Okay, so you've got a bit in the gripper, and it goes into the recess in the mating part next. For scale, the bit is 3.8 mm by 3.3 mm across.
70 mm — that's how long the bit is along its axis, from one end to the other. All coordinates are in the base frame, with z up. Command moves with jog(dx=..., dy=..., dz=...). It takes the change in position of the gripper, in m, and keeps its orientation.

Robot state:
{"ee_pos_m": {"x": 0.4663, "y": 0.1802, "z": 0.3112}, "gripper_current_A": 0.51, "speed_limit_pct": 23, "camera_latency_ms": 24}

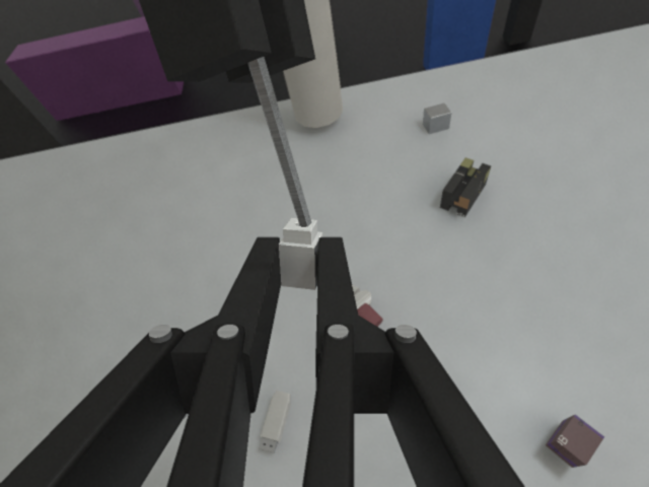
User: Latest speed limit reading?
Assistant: 23%

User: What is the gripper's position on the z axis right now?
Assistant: 0.3112 m
